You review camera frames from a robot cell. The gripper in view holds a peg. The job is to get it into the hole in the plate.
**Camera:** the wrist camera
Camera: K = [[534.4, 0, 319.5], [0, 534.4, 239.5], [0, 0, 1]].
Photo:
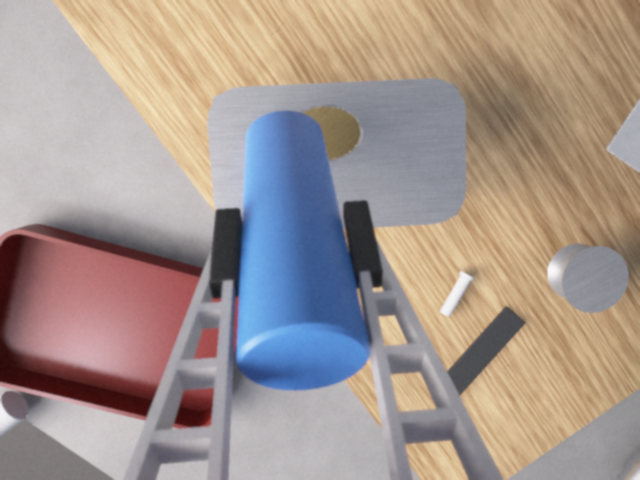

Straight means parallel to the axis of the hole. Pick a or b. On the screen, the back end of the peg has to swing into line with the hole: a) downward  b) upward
b
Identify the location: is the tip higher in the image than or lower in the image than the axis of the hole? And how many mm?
2 mm lower
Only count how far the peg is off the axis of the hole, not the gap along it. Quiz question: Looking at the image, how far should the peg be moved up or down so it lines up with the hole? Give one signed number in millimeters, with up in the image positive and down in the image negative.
+2 mm
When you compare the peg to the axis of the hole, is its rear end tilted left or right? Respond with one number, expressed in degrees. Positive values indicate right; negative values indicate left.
2
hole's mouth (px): (325, 133)
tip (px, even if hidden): (284, 135)
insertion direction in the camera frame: [-0.06, -0.17, 0.98]
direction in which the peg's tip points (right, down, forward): [-0.09, -0.59, 0.80]
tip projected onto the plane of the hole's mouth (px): (284, 136)
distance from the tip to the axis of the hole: 20 mm
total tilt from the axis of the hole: 27°
